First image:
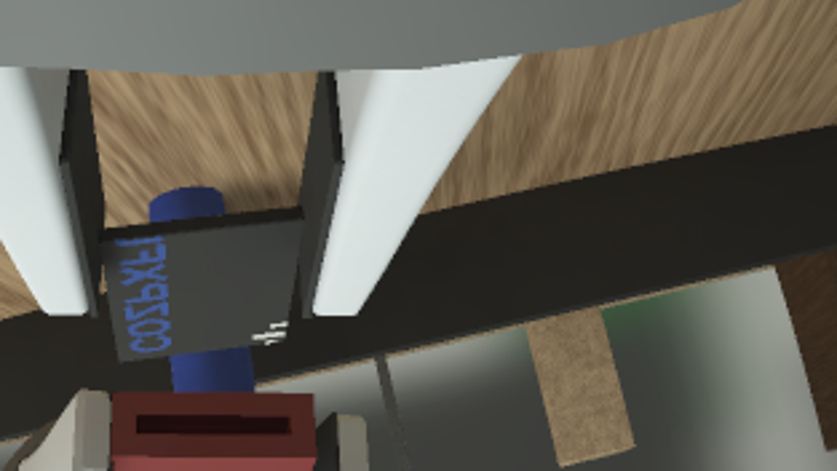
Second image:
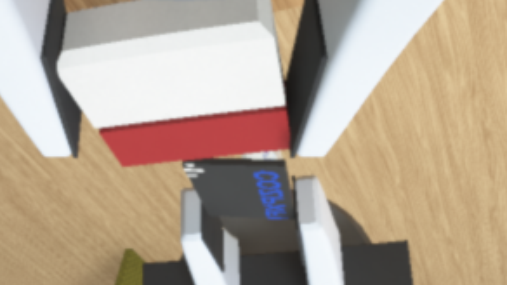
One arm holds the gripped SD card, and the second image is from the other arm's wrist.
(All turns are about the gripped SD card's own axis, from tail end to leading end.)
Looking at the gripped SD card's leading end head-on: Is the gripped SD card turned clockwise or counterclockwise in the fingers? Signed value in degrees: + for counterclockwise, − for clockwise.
-8.3
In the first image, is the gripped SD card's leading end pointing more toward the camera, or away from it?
Away
